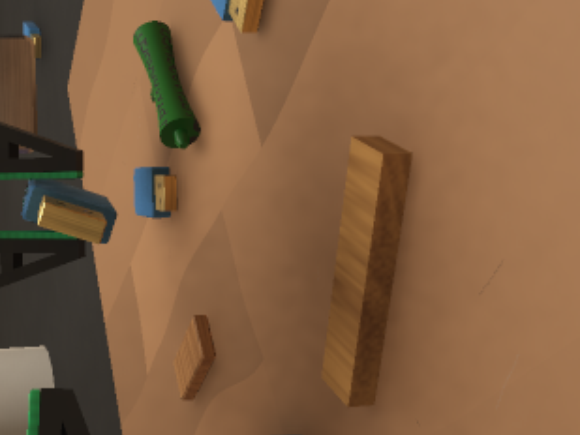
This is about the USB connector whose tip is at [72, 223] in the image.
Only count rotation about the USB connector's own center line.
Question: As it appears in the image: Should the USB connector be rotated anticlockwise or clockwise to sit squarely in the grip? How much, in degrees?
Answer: Anticlockwise, 19 deg
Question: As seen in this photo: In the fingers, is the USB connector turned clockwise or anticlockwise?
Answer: Clockwise
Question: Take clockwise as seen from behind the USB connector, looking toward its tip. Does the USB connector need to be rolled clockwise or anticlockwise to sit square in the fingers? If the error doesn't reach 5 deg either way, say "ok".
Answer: Clockwise
